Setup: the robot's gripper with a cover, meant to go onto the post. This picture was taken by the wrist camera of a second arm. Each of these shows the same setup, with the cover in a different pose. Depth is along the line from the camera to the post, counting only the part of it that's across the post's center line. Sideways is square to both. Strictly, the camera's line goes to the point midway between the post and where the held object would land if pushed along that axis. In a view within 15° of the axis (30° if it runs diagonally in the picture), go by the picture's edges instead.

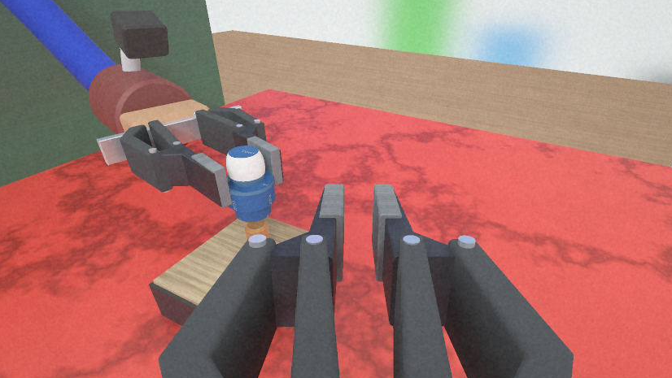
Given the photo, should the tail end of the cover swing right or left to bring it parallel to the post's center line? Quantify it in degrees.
0 deg

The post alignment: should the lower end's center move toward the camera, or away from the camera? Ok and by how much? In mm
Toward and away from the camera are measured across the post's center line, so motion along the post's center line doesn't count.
0 mm

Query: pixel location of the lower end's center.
(253, 212)

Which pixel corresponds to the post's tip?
(255, 224)

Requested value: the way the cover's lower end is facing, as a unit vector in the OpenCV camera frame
[-0.03, 0.83, 0.55]

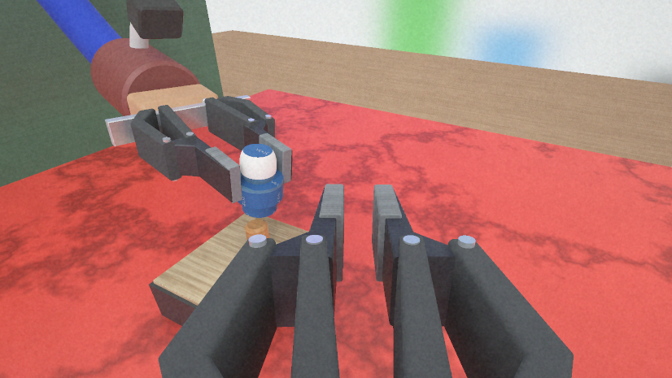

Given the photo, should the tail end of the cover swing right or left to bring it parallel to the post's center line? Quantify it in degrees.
Left, 5 deg

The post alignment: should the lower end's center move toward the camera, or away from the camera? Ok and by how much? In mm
Toward, 6 mm

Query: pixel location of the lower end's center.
(259, 207)

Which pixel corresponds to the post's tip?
(255, 224)

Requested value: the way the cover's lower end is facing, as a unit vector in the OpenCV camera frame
[-0.14, 0.80, 0.59]

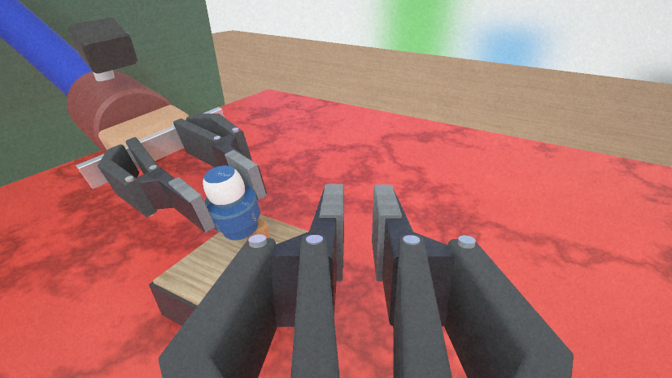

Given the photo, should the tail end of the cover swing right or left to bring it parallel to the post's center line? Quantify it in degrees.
Right, 7 deg

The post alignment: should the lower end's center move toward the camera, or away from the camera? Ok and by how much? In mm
Away, 4 mm

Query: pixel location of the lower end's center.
(240, 227)

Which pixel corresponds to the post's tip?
(255, 224)

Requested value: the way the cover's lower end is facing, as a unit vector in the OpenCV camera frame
[0.05, 0.75, 0.66]

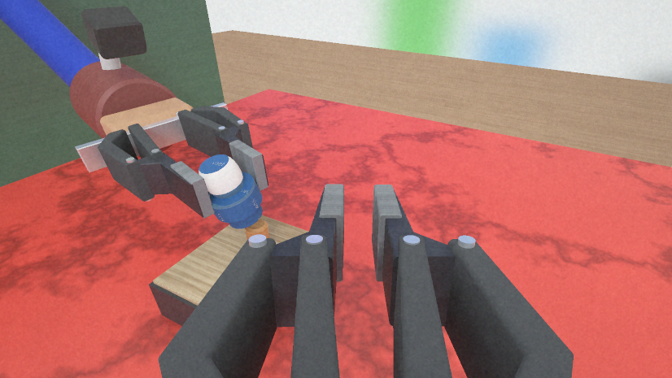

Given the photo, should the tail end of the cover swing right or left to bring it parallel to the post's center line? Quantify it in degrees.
Right, 15 deg

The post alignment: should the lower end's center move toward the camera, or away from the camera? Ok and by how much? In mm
Away, 3 mm

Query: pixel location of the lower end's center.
(245, 215)

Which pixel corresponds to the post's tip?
(255, 224)

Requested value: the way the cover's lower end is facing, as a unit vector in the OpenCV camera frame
[0.18, 0.70, 0.69]

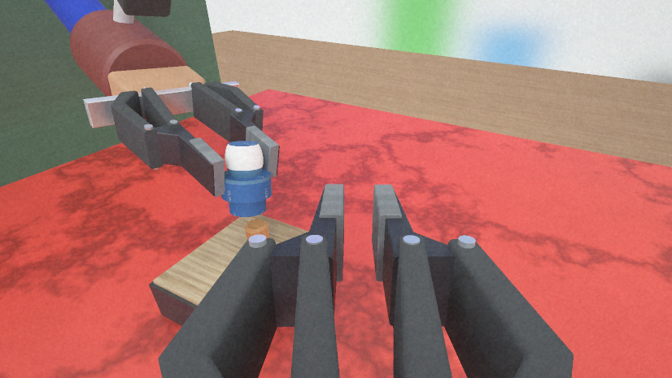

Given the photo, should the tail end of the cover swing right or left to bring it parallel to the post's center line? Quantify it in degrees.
Left, 5 deg

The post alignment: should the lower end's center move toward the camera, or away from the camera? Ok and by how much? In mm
Away, 2 mm

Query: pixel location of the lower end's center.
(248, 210)

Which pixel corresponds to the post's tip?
(255, 224)

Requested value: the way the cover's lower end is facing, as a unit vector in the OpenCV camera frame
[-0.04, 0.94, 0.35]
